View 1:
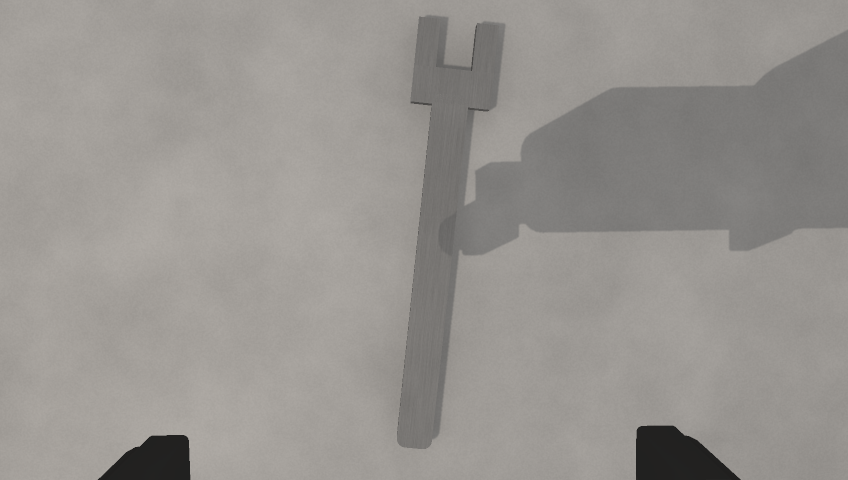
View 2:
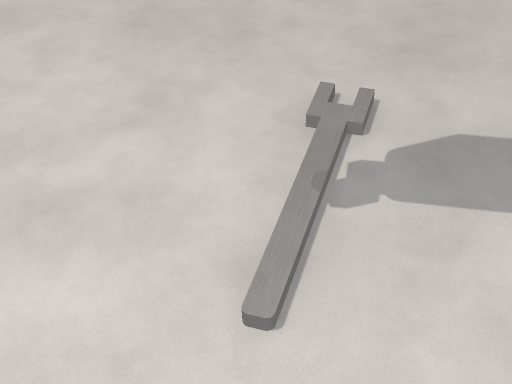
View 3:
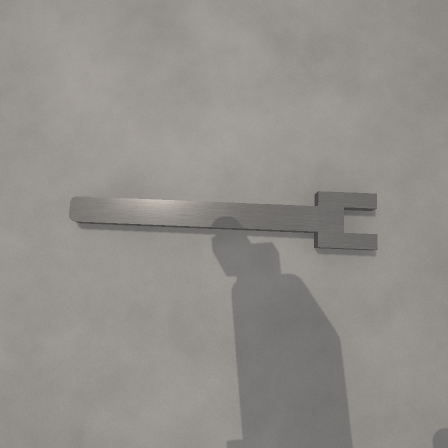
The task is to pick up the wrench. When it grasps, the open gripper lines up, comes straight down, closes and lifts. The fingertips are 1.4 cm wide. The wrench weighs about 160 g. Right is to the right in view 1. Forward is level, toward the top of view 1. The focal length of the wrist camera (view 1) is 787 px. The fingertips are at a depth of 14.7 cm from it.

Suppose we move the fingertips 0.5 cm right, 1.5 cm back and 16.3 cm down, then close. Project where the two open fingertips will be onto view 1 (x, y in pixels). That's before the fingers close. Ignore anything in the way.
(319, 357) and (530, 354)

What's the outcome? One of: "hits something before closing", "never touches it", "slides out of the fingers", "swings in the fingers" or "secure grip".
secure grip

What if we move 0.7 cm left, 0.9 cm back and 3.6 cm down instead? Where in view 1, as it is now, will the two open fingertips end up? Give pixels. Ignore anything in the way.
(203, 458) and (559, 450)
